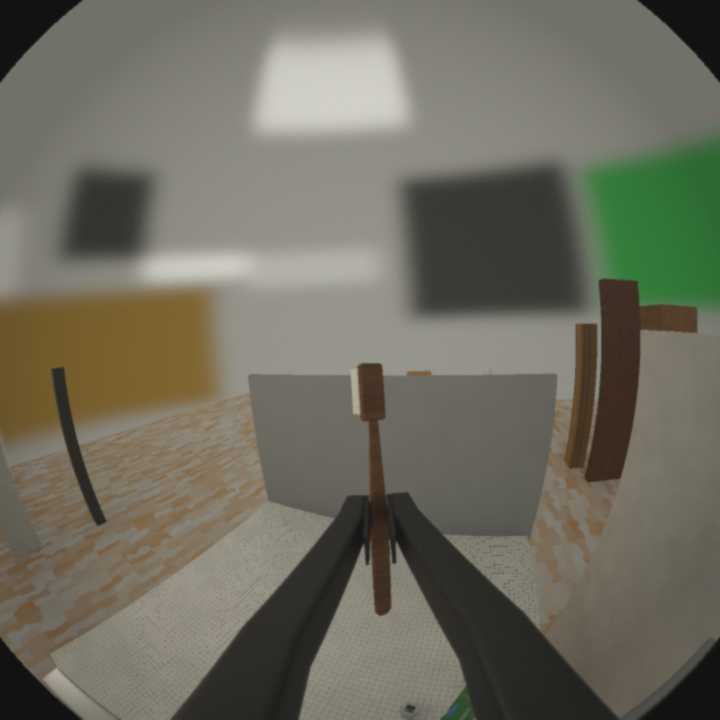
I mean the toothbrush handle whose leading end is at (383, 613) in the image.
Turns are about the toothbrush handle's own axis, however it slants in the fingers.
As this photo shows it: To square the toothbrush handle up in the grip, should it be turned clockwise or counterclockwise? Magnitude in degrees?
clockwise, 29.9°
